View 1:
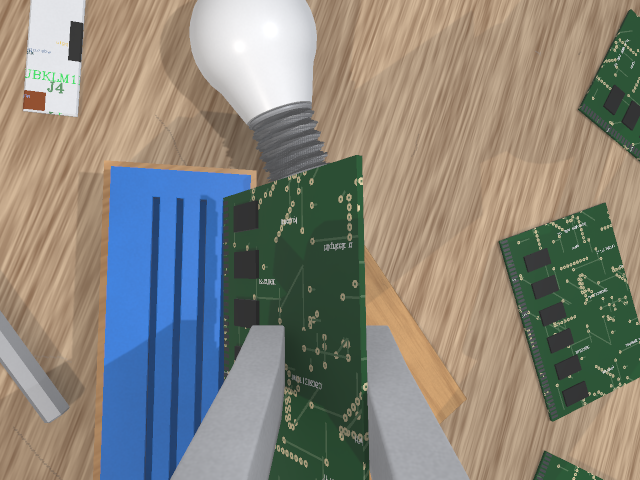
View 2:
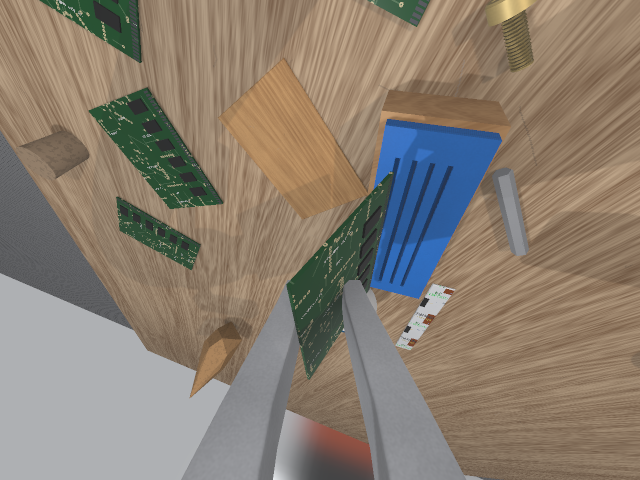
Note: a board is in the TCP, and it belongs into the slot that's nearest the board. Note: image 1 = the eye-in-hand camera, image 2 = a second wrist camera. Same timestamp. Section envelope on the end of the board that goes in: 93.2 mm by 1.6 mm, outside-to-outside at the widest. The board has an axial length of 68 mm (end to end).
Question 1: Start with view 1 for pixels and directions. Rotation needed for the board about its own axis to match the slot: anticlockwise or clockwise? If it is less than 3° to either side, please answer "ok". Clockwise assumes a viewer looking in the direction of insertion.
ok

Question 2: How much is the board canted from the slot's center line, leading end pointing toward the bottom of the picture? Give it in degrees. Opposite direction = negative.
2

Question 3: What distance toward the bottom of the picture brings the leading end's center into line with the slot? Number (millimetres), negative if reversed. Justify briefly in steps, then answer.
Leading end at [225, 343], slot at [223, 338]
Gap along the axis ≈ 9.8 mm
Pushed straight in, it lands at [223, 338]
Its miss has a component of 0.1 px toward the top of the picture
Scale that way ≈ 2.99 px/mm
Offset = 0.1 / 2.99 = 0.0 mm
Final answer: 0.0

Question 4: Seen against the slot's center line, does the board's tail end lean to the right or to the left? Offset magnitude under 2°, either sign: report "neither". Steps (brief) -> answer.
Leading end at [225, 343]
50 mm back along its center line: [315, 366]
If it were straight, that would be at [247, 381]
The difference has a component of 69.8 px to the right
At about 4.33 px/mm, that's 69.8 / 4.33 = 16.1 mm
Its tail end leans asin(16.1 / 50) = 19° that way, so its leading end points to the left
Final answer: right
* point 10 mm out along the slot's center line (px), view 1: [225, 343]
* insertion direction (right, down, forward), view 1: [-0.28, 0.04, 0.96]
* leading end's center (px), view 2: [377, 243]
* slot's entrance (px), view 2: [380, 231]
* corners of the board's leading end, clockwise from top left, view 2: [389, 175], [393, 176], [370, 287], [367, 286]
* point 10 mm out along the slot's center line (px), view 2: [377, 244]
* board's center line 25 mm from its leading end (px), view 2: [354, 275]
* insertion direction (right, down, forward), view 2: [0.28, -0.68, 0.67]
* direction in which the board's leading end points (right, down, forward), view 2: [0.57, -0.60, 0.55]
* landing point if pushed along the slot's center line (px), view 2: [380, 231]
